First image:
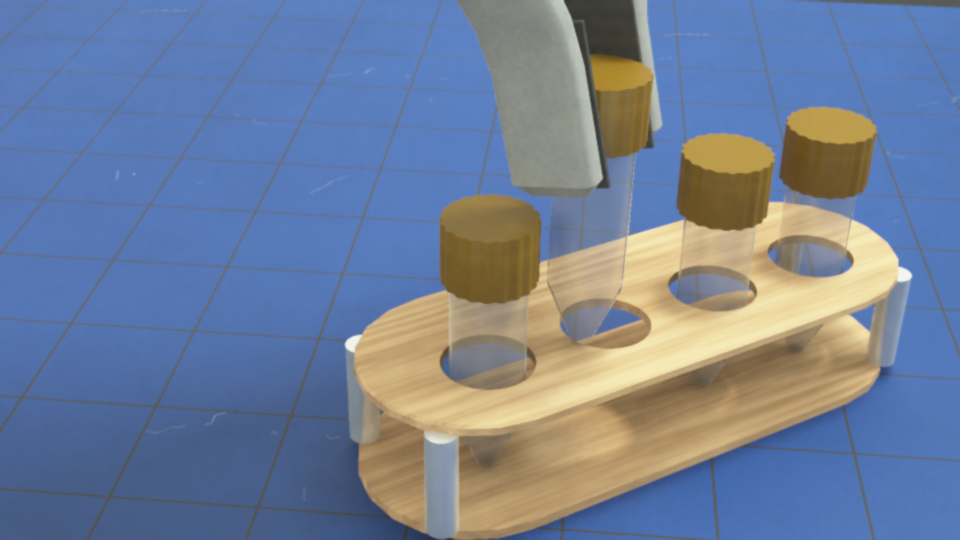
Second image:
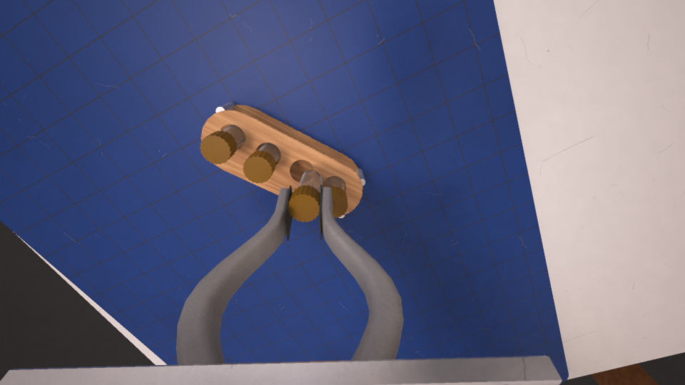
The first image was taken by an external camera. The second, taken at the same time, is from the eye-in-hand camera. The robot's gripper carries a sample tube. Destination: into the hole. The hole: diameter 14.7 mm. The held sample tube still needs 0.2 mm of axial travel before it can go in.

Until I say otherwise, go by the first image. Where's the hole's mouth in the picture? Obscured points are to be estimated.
(605, 322)

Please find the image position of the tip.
(580, 340)

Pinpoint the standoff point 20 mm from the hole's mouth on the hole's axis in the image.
(613, 211)

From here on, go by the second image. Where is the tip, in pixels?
(313, 173)

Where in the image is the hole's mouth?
(302, 171)

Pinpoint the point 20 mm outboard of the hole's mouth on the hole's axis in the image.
(298, 185)

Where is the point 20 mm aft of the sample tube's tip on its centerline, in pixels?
(309, 186)

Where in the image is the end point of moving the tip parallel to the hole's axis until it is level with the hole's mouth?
(313, 172)

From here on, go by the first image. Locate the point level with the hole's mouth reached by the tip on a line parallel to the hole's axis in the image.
(580, 341)

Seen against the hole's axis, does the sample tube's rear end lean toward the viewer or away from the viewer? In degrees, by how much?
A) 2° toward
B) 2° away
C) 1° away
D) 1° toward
B

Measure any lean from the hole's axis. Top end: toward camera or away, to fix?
toward

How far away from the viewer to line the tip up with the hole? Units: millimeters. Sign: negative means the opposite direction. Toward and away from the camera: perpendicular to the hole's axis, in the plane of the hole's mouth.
5.9

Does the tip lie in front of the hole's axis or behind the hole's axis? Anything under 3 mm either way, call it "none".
in front

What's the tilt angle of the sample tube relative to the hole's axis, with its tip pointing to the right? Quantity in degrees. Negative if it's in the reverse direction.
-1

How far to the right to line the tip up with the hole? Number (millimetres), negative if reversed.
3.7
